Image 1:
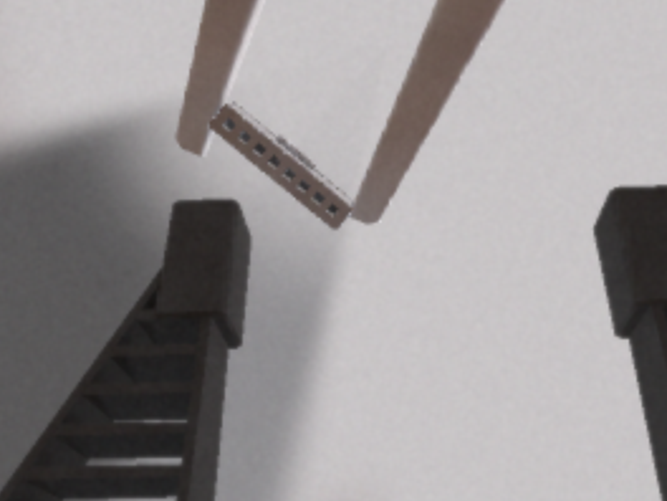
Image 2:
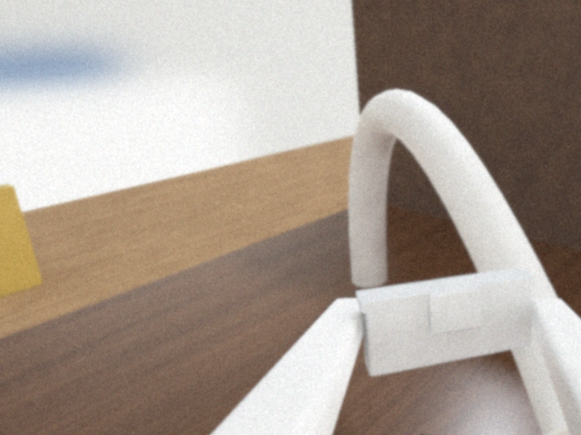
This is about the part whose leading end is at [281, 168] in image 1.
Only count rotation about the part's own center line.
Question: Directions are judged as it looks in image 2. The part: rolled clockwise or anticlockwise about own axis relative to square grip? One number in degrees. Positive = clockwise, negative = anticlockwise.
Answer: -18
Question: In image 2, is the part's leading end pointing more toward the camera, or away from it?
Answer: Away
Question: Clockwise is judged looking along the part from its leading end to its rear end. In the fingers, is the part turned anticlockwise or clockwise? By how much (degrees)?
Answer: Clockwise, 18°
